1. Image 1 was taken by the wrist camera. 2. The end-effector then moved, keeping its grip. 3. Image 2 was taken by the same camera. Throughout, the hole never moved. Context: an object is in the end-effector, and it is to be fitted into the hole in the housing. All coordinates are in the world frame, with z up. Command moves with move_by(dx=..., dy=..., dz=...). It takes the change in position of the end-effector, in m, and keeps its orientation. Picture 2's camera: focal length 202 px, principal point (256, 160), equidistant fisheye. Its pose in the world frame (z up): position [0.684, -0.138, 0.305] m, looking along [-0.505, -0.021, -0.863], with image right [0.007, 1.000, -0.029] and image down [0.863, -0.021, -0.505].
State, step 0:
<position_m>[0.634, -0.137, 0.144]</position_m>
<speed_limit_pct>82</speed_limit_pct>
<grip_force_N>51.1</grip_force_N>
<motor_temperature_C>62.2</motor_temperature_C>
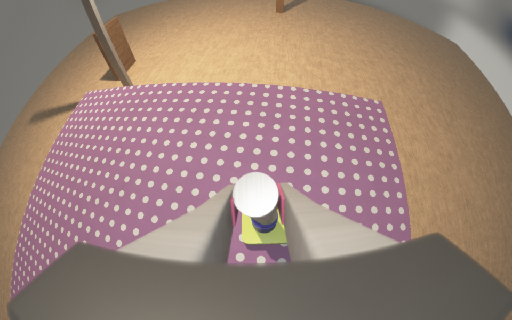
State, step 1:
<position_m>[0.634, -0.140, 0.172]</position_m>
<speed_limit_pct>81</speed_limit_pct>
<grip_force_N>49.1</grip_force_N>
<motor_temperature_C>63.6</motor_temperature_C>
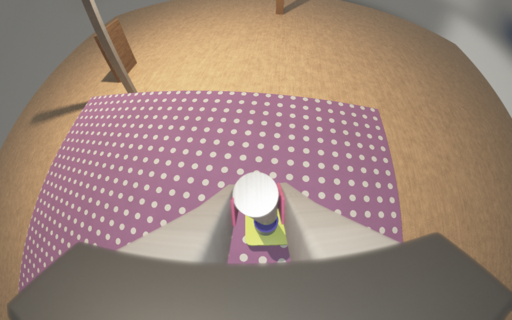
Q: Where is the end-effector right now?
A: [0.634, -0.140, 0.172]
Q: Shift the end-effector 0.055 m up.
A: move_by(dx=0.000, dy=0.000, dz=0.055)
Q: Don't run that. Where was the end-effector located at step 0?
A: [0.634, -0.137, 0.144]
